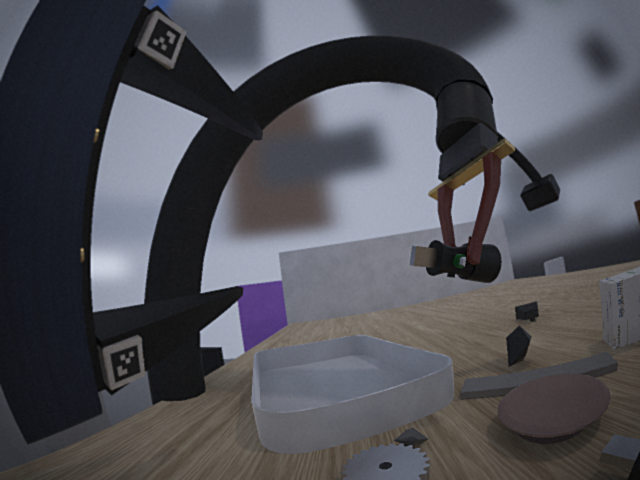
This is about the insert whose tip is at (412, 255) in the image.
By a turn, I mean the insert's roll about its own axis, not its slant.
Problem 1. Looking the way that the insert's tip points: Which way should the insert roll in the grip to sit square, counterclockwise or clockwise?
clockwise
